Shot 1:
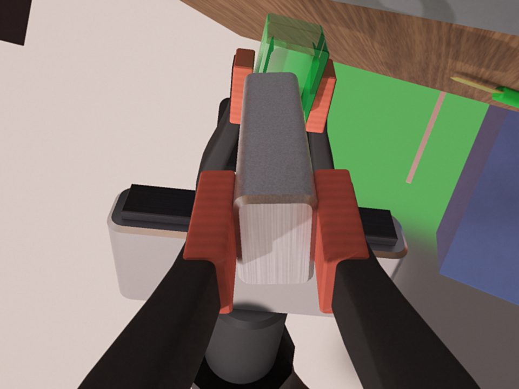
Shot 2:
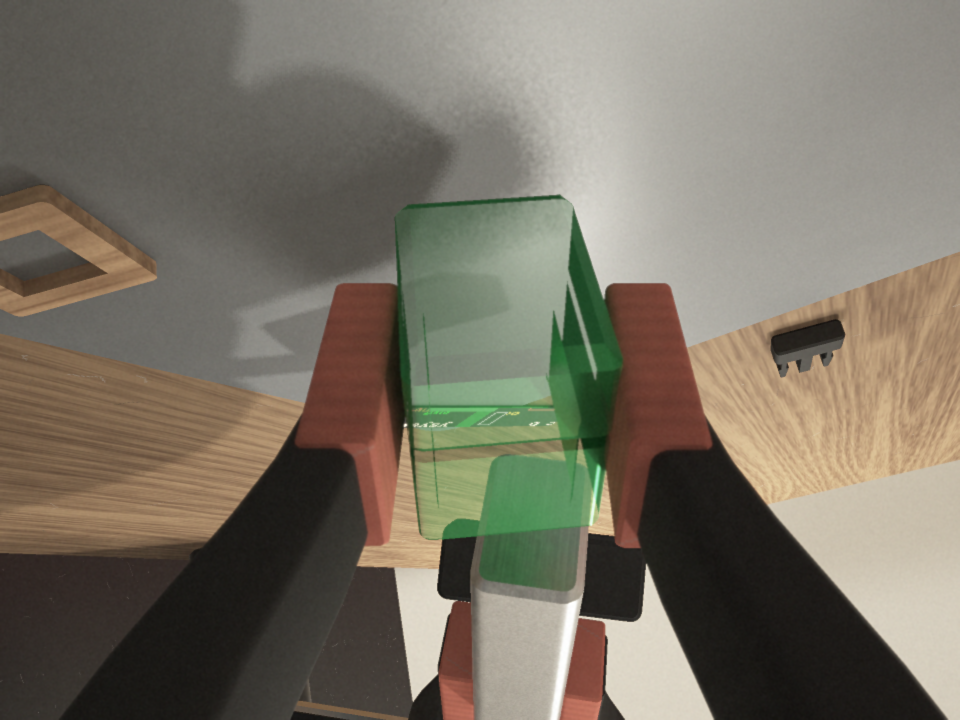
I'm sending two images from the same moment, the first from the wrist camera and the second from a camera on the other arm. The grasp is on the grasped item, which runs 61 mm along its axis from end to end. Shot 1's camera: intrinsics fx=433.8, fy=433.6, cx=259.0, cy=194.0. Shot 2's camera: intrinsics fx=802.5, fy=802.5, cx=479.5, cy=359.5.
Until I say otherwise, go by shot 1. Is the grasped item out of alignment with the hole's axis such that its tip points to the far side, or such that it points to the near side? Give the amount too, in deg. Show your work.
If it were straight, the grasped item would be seen about 28° from end-on
It's seen about 26° from end-on
Its rear end leans 28 - 26 = 2° to the near side, so its tip points to the far side
=> 2 degrees to the far side
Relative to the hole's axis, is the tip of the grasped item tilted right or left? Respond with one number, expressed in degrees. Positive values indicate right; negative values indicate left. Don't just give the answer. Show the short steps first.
Tip at (271, 108)
50 mm back along its center line: (274, 212)
If it were straight, that would be at (271, 218)
The difference has a component of 3.6 px right
At about 4.63 px/mm, that's 3.6 / 4.63 = 0.8 mm
Its rear end leans asin(0.8 / 50) = 1° that way, so its tip points left
=> -1
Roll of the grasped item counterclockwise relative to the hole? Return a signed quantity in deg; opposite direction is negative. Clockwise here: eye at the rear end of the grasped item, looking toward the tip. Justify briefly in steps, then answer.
Across its tip, its midline runs from (249, 109) to (293, 108)
Matched to the hole, that would run from (250, 104) to (292, 113)
So it's rolled about 15° counterclockwise
=> +15
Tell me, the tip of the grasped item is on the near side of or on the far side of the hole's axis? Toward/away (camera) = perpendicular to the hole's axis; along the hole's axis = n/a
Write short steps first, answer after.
Shot 1: tip at (271, 108), hole at (287, 85)
Shot 2: tip at (534, 518), hole at (496, 438)
Let g be the gap along the axis, d the offset away from shot 1's camera, and s the offset to the right in shot 1
s ≈ -5.4 mm
In shot 1 it looks 6.4 mm out along the axis: 0.42 g + 0.9 d + 0.04 s = 6.4
In shot 2 it looks 11.6 mm out along the axis: 0.65 g + 0.75 d - 0.13 s = 11.6
Solving: g = 17.9 mm, d = -1.0 mm
=> Near side
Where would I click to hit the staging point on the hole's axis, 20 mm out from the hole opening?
(289, 114)
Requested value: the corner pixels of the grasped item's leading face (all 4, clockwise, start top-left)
(248, 75), (294, 74), (292, 138), (251, 139)
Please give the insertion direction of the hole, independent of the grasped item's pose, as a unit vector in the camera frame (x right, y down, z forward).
[0.02, -0.63, 0.78]
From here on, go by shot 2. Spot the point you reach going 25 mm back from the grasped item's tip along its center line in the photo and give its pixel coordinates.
(527, 601)
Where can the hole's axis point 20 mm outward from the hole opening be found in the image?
(496, 527)
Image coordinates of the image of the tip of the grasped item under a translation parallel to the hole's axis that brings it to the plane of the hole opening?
(539, 436)
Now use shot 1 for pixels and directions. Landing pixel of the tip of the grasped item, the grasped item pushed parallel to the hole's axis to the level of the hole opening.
(271, 82)
